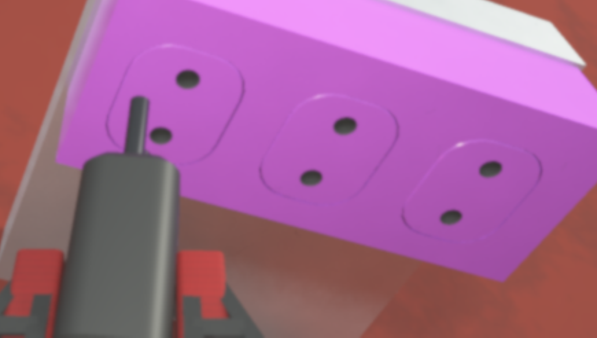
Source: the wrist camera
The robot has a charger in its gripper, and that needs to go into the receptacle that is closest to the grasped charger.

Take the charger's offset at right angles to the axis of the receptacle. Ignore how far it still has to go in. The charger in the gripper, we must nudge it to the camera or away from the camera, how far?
Away from the camera, 6.2 mm.

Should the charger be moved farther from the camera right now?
Yes

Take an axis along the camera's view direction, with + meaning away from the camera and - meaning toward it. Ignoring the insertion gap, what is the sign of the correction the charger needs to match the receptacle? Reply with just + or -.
+

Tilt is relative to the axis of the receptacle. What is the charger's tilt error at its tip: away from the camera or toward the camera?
The tip is off by 11.4° toward the camera.

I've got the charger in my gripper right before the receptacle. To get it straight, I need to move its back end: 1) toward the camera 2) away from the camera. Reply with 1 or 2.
1

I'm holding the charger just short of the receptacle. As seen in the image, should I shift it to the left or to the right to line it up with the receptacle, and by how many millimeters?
To the right, 7.7 mm

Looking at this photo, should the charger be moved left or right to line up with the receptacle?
It should be moved right.

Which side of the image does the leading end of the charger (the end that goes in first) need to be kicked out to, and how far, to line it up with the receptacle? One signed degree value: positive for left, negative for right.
3.8°

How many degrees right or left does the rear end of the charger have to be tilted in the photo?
3.8° right.

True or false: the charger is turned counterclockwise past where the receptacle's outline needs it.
True

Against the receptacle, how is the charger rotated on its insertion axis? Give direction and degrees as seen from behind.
Anticlockwise 19.6°
